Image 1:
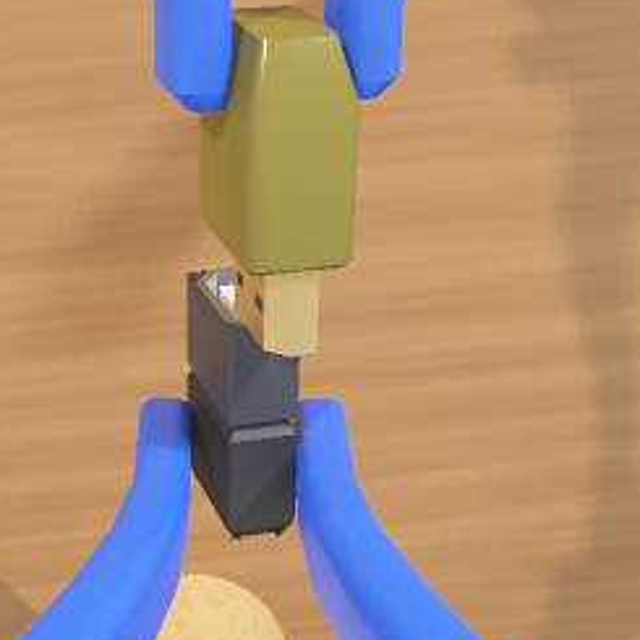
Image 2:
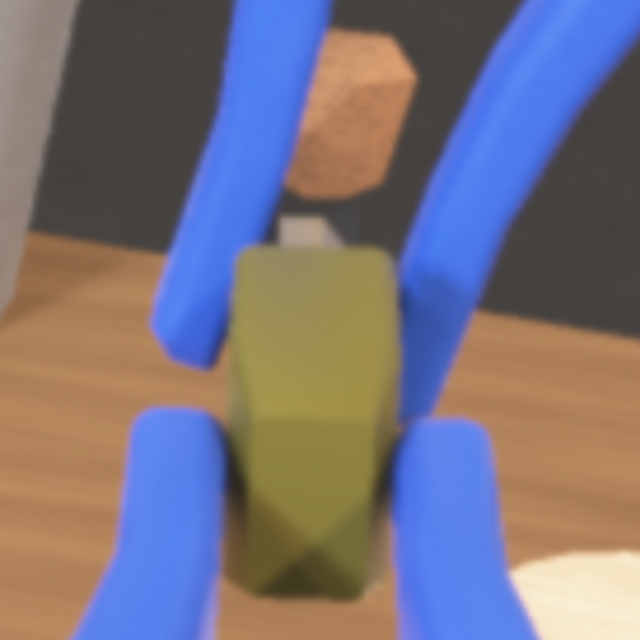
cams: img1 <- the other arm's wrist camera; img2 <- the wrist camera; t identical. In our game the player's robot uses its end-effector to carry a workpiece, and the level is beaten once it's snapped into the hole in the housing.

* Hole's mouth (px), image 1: (241, 298)
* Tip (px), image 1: (270, 329)
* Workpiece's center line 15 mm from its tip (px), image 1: (274, 180)
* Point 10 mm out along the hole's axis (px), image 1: (243, 203)
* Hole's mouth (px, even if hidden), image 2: (307, 425)
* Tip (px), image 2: (309, 311)
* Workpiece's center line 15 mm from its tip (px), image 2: (309, 405)
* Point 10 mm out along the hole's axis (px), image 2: (307, 490)
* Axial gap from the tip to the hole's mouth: 0 mm
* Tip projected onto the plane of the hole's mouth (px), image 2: (309, 310)
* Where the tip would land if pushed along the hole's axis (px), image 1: (270, 330)
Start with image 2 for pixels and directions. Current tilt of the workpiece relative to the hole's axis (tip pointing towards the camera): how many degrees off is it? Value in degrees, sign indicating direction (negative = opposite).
0
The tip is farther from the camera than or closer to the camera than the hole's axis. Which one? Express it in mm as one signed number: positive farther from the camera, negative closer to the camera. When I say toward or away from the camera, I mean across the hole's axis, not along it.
-9
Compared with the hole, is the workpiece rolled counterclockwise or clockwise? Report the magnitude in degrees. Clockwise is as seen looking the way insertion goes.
0°
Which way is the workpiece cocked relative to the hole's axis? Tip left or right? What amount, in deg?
0°
